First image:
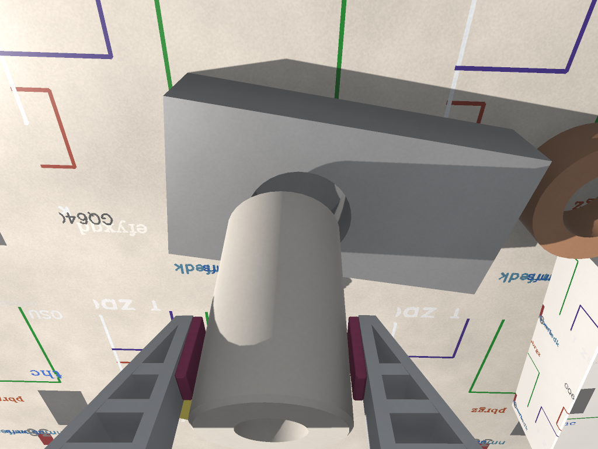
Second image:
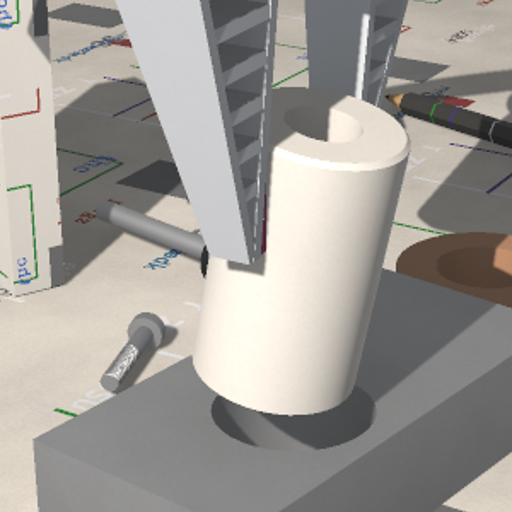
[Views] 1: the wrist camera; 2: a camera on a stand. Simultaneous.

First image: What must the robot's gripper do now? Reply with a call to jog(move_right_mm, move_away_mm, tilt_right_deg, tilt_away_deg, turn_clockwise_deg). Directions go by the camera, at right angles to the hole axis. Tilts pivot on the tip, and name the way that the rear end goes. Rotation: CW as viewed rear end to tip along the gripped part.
jog(4.6, 2.1, 0, -11, 0)
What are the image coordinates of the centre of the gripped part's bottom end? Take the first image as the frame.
(283, 233)
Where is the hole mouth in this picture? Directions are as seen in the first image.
(298, 218)
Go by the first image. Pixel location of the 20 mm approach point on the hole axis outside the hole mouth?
(297, 256)
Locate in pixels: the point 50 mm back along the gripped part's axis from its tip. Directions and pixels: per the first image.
(273, 402)
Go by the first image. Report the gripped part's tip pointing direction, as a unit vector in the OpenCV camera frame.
[0.01, -0.72, 0.70]
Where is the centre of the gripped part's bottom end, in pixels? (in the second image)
(273, 366)
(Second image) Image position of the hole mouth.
(293, 409)
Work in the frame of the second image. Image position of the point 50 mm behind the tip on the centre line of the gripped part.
(318, 151)
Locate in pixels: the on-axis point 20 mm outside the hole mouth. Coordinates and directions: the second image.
(294, 324)
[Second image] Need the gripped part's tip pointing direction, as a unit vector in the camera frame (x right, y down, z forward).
[-0.17, 0.83, 0.54]
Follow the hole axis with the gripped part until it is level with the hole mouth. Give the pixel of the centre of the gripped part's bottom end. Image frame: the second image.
(273, 415)
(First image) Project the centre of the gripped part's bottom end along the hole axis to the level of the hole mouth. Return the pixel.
(285, 213)
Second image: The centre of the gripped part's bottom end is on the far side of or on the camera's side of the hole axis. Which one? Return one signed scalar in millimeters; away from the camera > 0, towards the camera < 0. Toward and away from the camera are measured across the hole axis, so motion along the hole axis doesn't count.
-2.8
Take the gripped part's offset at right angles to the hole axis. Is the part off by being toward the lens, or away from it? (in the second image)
Toward the lens, 2.8 mm.
